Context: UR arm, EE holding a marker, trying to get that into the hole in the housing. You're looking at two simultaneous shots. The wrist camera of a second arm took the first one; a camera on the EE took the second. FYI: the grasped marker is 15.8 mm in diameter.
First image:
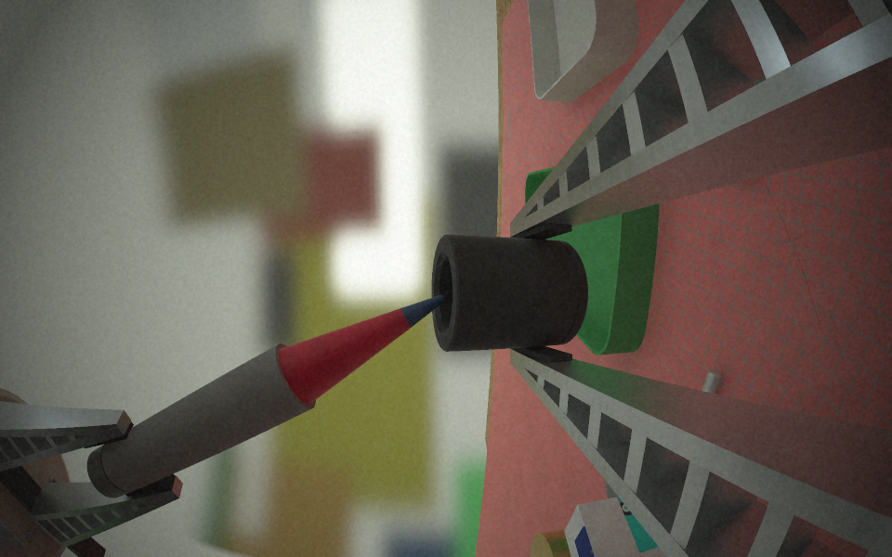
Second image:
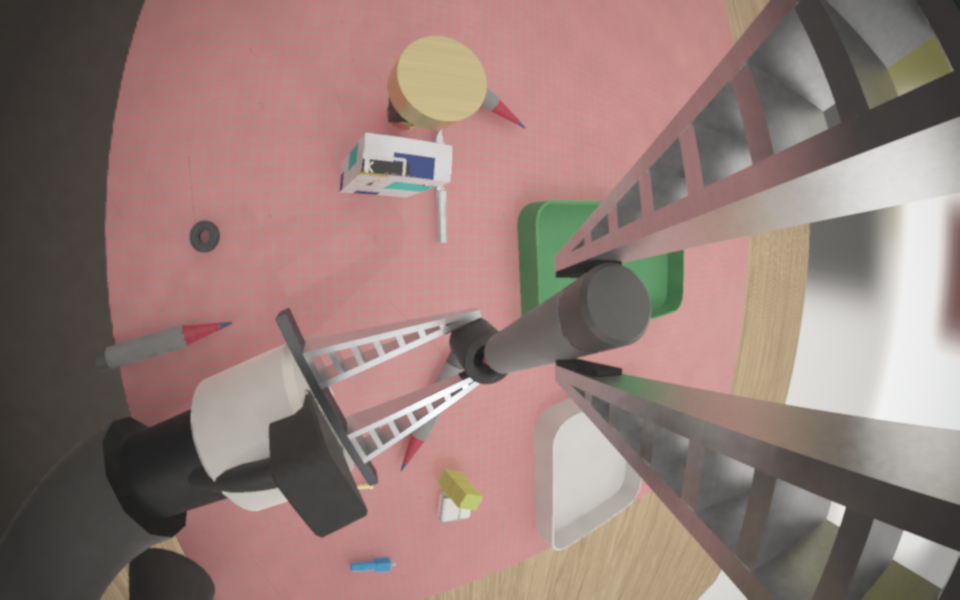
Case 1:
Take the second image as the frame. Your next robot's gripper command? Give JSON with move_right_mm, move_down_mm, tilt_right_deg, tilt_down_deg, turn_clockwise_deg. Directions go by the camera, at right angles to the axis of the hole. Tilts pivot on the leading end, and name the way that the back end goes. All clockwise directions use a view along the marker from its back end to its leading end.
{"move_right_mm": 3.1, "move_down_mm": 0.1, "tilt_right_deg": 4, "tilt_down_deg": 28, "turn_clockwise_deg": 0}
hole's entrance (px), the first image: [442, 293]
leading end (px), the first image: [443, 298]
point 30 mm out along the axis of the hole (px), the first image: [305, 292]
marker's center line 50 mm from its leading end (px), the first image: [249, 400]
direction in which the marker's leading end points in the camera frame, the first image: [0.87, -0.47, 0.14]
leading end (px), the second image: [484, 361]
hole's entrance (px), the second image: [490, 360]
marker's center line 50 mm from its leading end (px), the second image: [515, 348]
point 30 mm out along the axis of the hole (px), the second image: [515, 388]
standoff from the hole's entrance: 0.5 mm
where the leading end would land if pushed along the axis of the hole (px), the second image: [484, 360]
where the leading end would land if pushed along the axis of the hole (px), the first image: [445, 298]

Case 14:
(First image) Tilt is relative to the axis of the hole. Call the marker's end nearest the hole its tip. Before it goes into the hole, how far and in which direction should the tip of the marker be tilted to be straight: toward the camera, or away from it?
4.9° away from the camera

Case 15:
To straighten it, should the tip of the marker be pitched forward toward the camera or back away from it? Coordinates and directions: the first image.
The tip should be pitched back away from the camera.

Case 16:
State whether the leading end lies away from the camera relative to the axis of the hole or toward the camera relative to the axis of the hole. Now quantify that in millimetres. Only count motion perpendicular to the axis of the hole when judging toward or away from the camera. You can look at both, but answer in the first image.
toward, 3.0 mm

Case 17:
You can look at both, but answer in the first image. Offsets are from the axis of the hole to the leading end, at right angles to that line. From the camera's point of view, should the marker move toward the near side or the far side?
Toward the far side.
